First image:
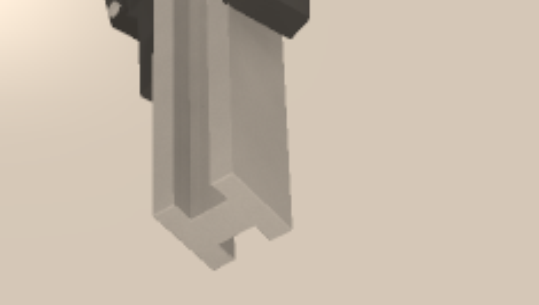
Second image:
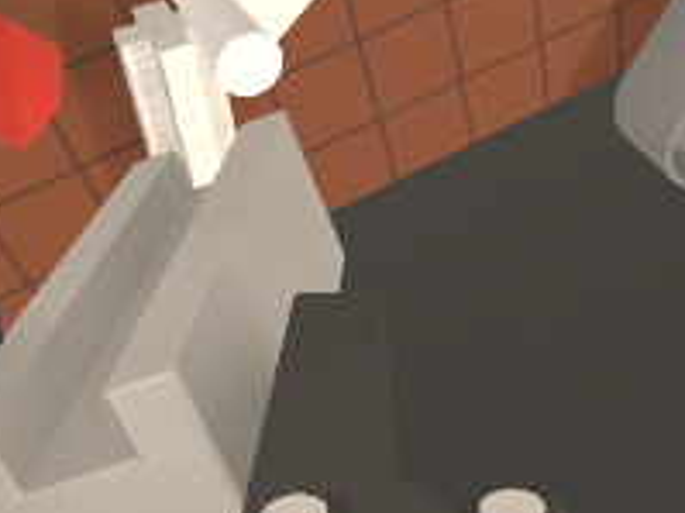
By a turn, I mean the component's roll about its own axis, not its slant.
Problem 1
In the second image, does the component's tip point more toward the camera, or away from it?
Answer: Away

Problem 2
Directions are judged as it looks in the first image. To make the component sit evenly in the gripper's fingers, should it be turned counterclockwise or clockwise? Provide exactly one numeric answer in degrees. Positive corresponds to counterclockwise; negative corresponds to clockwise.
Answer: 19

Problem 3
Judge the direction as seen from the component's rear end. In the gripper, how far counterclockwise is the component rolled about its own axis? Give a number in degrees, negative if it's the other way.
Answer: 19

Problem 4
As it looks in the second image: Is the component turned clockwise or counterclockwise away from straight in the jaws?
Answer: Counterclockwise
